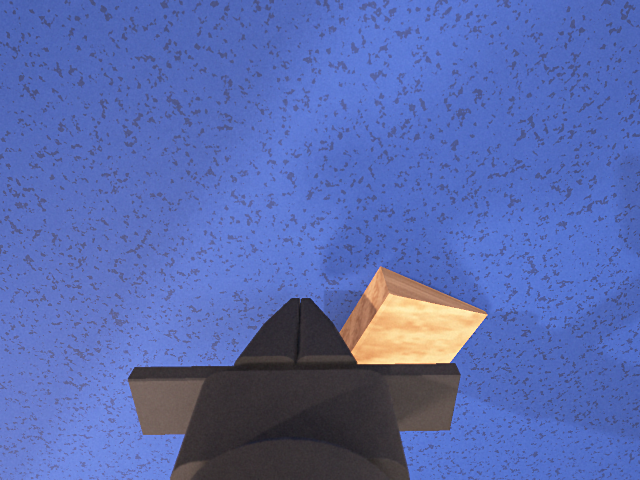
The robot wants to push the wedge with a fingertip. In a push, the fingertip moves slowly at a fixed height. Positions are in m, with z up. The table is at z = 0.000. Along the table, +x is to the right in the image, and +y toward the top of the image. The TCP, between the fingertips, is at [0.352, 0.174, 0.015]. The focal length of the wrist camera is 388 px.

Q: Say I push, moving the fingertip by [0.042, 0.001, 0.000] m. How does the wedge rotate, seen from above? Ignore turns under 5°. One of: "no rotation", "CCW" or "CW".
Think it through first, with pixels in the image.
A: The push goes from [301, 309] to [396, 306].
In the image, it goes mostly right.
The center of mass is at [395, 335]. Projected to the push's height, it's at [398, 346].
The push's line passes above the center of mass.
Pushing right, above the center of mass, turns it clockwise.
Answer: CW
